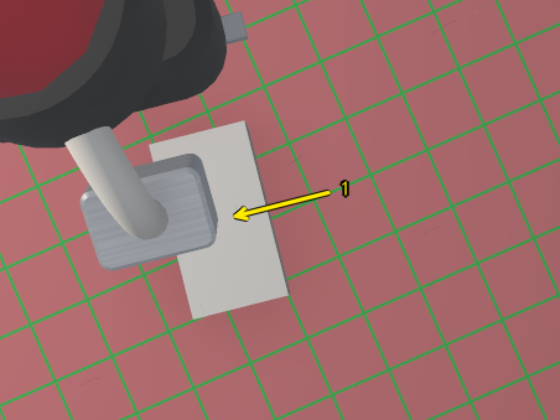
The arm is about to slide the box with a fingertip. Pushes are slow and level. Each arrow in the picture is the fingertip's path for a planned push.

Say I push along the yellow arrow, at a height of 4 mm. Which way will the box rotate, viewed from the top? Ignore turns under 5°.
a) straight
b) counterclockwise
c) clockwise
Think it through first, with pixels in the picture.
The push goes from (328, 192) to (235, 216).
In the picture, it goes mostly left.
The center of mass is at (221, 220).
The push's line passes through the center of mass.
Pushing left, through the center of mass, slides it with almost no turn.
Answer: a
